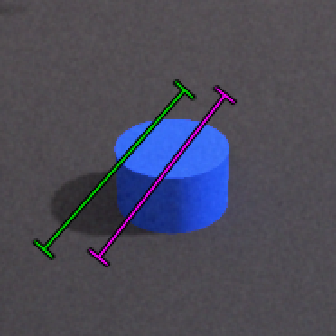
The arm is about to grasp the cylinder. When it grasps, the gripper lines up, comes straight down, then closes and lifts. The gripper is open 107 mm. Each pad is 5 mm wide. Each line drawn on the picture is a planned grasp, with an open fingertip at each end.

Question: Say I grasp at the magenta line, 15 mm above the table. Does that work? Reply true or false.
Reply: true
